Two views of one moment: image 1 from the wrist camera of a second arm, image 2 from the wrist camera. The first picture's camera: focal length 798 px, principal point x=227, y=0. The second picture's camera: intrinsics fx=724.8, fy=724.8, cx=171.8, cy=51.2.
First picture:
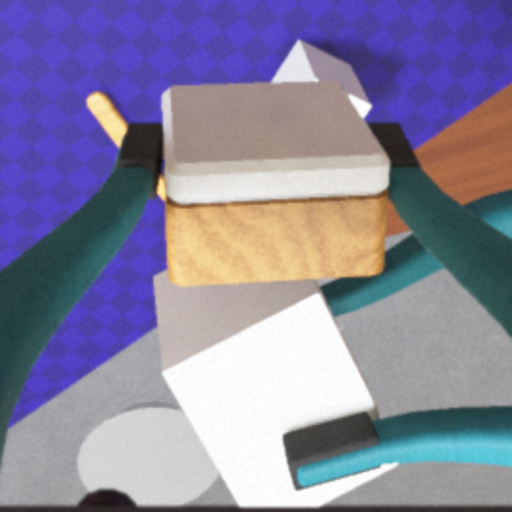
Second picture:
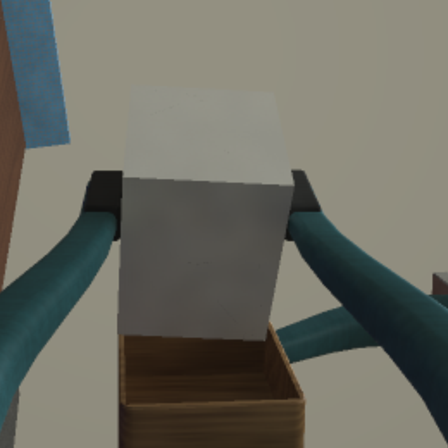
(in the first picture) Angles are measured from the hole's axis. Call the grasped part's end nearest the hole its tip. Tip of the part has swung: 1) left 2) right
1
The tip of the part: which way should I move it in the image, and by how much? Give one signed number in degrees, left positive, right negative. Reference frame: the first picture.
-25°
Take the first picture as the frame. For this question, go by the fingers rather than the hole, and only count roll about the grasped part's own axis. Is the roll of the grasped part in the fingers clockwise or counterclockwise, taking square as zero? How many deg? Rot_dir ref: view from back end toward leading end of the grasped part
0°
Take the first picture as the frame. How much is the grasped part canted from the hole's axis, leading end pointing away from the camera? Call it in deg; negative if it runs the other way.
-2
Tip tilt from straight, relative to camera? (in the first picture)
2° toward the camera.
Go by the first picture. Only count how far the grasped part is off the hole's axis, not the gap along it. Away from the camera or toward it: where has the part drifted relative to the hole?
Away from it
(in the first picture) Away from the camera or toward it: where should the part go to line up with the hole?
Toward it
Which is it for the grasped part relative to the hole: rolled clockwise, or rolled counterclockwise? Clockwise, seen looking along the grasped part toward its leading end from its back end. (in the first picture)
clockwise
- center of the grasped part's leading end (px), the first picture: x=228, y=284
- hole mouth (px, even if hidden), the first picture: x=263, y=223
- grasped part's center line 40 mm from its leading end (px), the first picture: x=300, y=420
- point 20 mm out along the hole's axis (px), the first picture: x=262, y=306
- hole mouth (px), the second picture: x=203, y=356
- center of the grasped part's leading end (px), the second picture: x=189, y=280
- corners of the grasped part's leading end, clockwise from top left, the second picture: x=125, y=228, x=251, y=234, x=265, y=340, x=116, y=334
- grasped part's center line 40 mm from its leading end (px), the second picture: x=203, y=151
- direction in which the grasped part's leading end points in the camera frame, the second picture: [-0.06, 0.87, 0.49]
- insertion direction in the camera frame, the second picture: [-0.01, 1.00, 0.09]
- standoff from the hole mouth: 16.1 mm
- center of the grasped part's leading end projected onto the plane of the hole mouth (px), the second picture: x=188, y=342
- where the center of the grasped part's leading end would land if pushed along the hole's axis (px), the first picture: x=228, y=217
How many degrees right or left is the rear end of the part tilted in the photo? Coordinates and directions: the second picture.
4° right.
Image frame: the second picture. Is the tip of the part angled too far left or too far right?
Too far left
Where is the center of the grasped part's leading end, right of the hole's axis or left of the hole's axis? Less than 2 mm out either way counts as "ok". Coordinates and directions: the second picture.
left
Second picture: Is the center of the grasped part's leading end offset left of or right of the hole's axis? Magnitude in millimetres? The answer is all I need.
left, 3.7 mm
